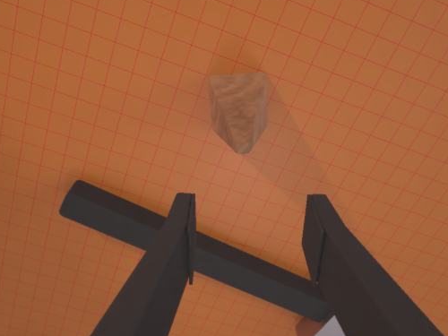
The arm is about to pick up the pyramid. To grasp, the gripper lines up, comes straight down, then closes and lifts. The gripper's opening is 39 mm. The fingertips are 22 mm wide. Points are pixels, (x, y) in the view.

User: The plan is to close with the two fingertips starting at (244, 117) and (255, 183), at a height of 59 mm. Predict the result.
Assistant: It's held firmly, and lifts cleanly.
